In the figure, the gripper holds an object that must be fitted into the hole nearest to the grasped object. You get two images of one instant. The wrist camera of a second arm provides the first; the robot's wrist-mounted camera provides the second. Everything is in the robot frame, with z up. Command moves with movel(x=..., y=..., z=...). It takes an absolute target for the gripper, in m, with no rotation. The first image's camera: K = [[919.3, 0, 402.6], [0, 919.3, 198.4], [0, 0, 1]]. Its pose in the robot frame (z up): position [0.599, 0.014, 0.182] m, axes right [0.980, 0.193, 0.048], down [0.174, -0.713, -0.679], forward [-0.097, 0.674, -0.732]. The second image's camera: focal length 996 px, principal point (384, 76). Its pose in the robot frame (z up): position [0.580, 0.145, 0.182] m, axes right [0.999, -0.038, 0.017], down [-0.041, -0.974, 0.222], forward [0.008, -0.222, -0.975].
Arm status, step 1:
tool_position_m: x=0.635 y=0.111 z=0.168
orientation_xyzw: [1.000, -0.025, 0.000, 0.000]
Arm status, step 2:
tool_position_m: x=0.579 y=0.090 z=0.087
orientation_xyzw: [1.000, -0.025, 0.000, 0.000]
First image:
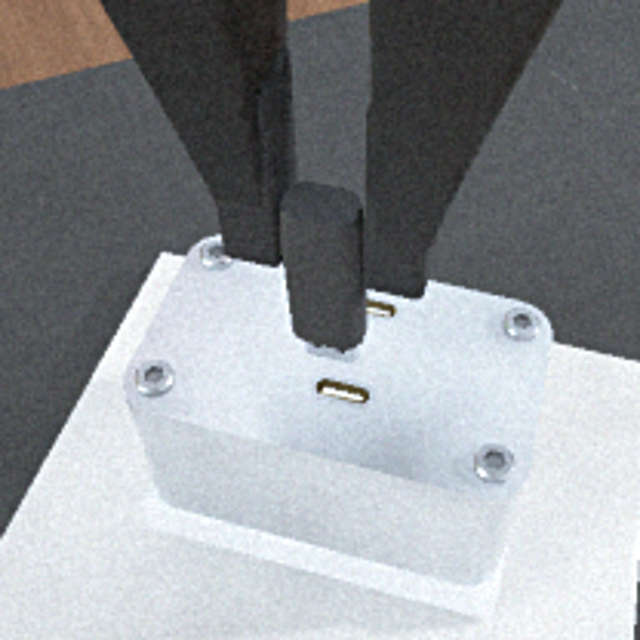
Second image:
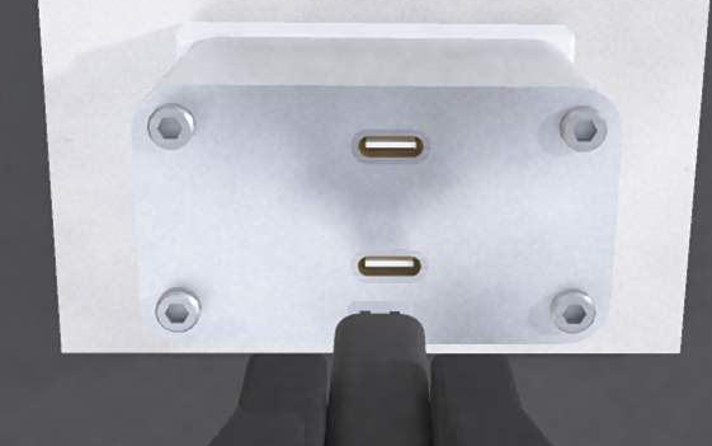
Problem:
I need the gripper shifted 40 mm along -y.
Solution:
movel(x=0.579, y=0.050, z=0.087)

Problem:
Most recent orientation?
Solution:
[1.000, -0.025, 0.000, 0.000]
